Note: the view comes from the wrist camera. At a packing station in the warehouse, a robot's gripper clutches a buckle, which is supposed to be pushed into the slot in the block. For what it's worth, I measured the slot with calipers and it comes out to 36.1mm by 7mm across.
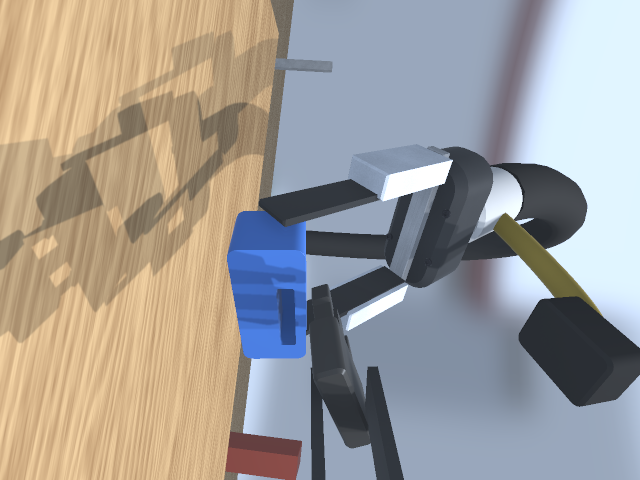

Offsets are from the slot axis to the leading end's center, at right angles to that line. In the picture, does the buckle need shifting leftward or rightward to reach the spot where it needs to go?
It needs shifting leftward.
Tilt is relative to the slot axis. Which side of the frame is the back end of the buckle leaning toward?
Right
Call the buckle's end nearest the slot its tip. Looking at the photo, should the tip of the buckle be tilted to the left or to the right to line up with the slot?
To the right.
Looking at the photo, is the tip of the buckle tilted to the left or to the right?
To the left.
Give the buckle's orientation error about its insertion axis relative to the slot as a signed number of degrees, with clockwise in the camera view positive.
-18°
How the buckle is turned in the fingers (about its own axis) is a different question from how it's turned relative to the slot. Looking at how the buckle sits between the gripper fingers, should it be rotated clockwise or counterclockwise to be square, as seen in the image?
Clockwise
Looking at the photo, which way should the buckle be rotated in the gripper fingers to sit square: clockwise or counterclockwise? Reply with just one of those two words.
clockwise
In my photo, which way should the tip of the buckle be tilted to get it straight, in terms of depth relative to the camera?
Toward the camera
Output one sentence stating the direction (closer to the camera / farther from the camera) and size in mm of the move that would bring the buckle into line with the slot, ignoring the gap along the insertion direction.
Move it 9.1 mm farther from the camera.
